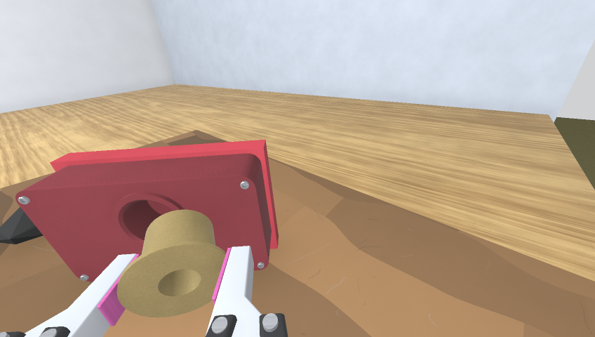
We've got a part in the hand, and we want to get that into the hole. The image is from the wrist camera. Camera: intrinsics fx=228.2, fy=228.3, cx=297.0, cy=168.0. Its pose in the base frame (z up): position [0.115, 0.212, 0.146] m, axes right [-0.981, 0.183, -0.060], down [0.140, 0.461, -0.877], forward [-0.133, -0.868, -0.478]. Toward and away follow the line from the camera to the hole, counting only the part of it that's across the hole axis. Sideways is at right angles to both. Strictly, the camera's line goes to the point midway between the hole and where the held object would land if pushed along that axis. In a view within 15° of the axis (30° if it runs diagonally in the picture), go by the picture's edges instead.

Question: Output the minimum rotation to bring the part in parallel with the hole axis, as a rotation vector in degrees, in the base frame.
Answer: [3, 0, -21]
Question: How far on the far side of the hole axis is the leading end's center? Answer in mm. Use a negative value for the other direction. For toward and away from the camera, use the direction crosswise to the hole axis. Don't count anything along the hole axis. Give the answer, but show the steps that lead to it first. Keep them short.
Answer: Leading end at (181, 234), hole at (152, 224)
Gap along the axis ≈ 13.7 mm
Pushed straight in, it lands at (191, 216)
Its miss has a component of 24.8 px to the near side
Scale that way ≈ 1.31 px/mm
Offset = 24.8 / 1.31 = 18.9 mm
Answer: -18.9
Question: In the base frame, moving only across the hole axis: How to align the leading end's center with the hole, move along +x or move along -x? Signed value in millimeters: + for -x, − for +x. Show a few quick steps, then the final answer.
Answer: Move right ≈ -15.1 mm, along [-0.74, 0.11, -0.66]
Move to the far side ≈ 18.9 mm, along [0.65, -0.10, -0.75]
x: -15.1 × -0.74 + 18.9 × 0.65 = 23.5 mm
Answer: -23.5
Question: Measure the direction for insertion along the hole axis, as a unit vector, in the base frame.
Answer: [-0.15, -0.99, 0.00]
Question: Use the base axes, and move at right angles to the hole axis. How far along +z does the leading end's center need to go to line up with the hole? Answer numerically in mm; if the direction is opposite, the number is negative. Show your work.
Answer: Move right ≈ -15.1 mm, along [-0.74, 0.11, -0.66]
Move to the far side ≈ 18.9 mm, along [0.65, -0.10, -0.75]
z: -15.1 × -0.66 + 18.9 × -0.75 = -4.2 mm
Answer: -4.2
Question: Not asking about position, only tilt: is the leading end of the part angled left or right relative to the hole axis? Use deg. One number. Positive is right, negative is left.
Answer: -17
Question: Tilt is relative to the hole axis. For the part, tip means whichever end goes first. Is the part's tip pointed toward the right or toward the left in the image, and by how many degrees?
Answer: Toward the left, 17°
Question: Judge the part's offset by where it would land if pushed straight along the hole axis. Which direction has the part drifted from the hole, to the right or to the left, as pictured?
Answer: It has drifted to the right.
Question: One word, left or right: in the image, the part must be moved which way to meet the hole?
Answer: left
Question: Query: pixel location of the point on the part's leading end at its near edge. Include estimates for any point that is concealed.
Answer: (194, 210)
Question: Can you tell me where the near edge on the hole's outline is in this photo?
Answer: (163, 206)
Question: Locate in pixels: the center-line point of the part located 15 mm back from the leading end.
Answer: (180, 256)
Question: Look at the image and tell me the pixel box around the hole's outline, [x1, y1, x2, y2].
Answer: [121, 201, 181, 245]
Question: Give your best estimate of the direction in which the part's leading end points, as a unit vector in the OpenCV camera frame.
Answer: [-0.39, -0.46, 0.80]
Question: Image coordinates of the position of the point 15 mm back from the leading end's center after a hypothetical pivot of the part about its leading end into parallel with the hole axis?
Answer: (167, 258)
